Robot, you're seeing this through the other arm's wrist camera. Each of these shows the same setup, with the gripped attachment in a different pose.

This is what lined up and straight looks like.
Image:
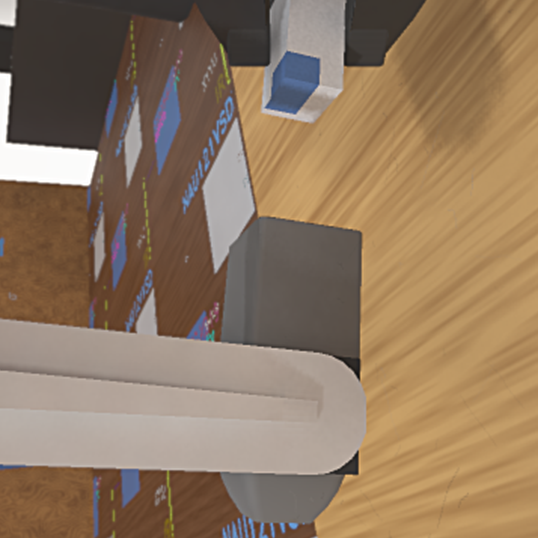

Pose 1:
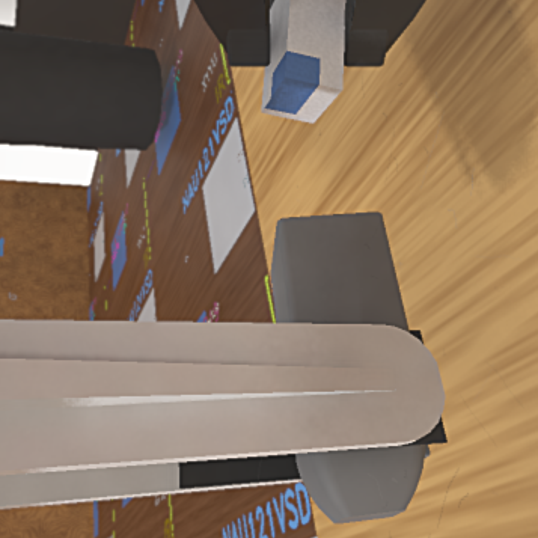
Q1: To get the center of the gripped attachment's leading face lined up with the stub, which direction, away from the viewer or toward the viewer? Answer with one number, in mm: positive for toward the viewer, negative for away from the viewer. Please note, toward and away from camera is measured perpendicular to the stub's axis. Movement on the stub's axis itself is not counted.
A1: 2.9
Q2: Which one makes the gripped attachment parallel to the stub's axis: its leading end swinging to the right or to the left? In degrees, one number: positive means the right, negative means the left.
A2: 10.5
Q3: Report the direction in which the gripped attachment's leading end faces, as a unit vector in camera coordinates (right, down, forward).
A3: [-0.11, -0.84, 0.53]

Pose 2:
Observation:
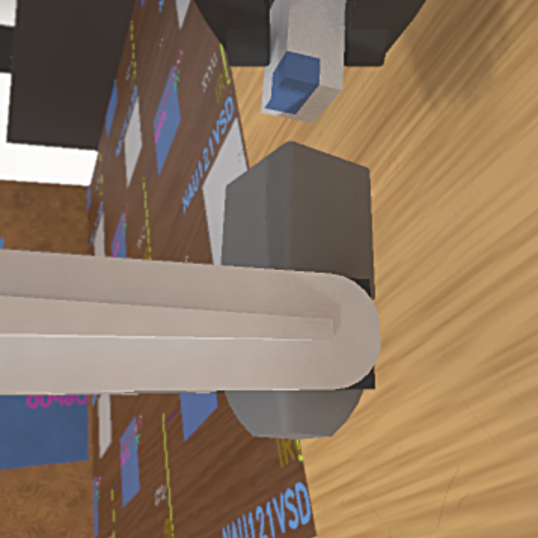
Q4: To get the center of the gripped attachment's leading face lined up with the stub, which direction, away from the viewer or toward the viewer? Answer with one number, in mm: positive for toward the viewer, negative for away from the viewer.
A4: -0.1
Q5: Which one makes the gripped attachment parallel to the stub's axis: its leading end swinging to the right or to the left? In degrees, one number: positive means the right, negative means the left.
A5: 2.3
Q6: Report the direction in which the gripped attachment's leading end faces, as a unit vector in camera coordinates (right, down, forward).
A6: [0.02, -0.90, 0.43]

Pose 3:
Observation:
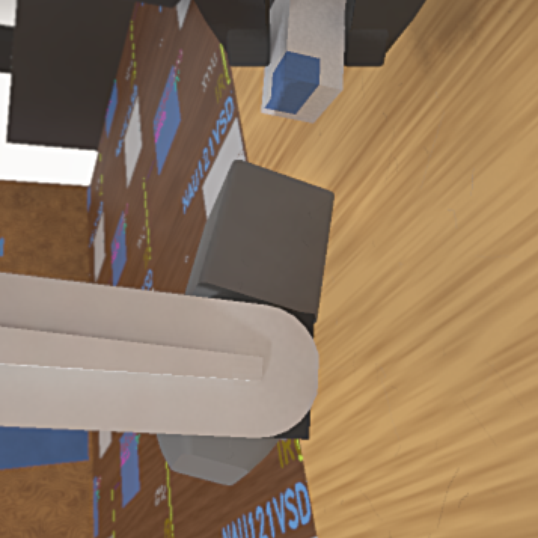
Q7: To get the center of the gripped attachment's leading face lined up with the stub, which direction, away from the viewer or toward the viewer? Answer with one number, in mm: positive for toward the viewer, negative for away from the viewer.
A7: -1.5
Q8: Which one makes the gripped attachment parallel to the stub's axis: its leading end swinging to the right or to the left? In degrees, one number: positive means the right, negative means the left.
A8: -6.3
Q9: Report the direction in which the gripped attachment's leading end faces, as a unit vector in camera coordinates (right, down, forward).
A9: [0.16, -0.77, 0.62]

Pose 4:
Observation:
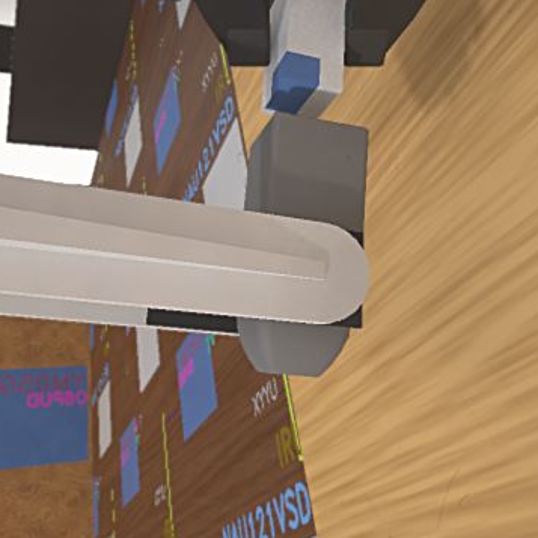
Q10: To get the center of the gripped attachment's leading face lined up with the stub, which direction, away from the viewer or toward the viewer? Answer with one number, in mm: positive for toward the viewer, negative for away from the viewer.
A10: 4.2
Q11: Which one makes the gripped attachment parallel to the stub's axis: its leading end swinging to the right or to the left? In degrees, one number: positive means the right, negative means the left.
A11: -1.3
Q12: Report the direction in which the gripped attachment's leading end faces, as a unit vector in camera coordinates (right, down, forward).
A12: [0.08, -0.96, 0.26]

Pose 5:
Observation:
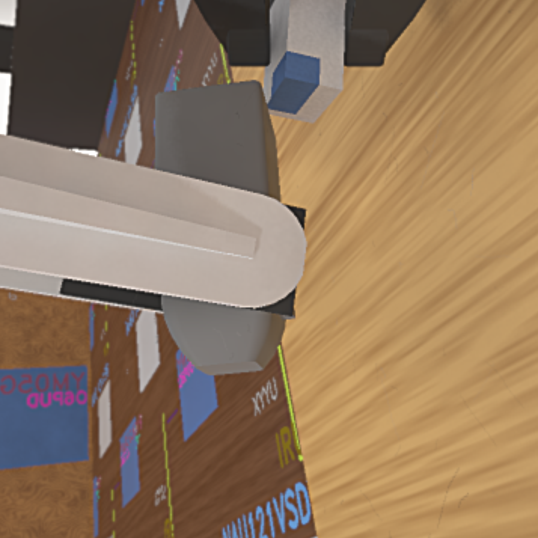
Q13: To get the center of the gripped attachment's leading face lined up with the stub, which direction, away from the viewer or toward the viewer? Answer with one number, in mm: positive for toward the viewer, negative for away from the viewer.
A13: -3.9
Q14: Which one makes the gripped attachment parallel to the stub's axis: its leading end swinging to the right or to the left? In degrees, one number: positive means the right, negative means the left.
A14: 7.6
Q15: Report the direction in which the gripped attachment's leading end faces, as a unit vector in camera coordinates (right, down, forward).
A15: [-0.07, -0.91, 0.40]

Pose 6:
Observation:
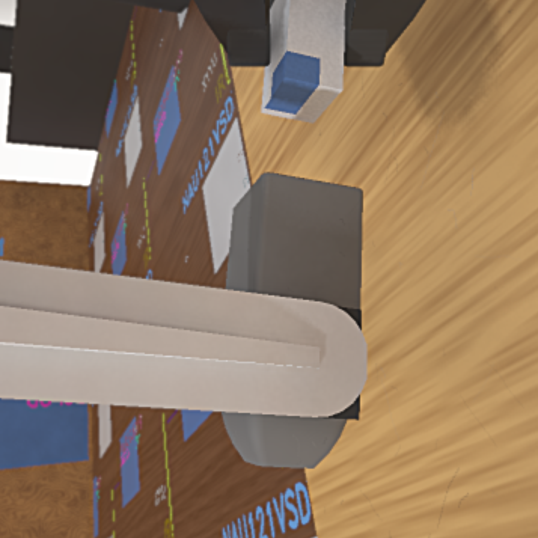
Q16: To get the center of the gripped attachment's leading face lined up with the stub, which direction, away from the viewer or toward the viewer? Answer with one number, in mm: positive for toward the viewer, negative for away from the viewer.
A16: 0.0
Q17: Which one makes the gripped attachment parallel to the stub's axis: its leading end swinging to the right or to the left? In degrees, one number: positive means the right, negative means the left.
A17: 0.0
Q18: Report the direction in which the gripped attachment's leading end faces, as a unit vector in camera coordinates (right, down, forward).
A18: [0.06, -0.94, 0.34]

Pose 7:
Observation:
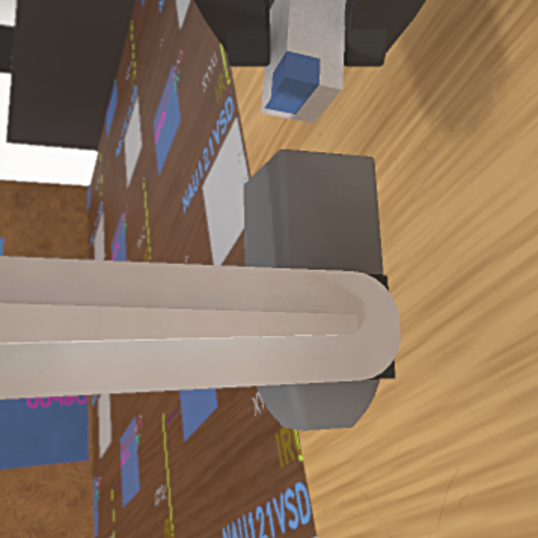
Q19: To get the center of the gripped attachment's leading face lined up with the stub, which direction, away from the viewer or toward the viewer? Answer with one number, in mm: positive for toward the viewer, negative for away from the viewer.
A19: 0.4
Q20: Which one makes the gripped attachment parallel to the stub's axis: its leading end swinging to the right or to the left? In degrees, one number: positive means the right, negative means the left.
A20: 5.5
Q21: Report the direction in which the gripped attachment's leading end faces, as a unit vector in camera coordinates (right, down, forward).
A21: [-0.03, -0.96, 0.28]
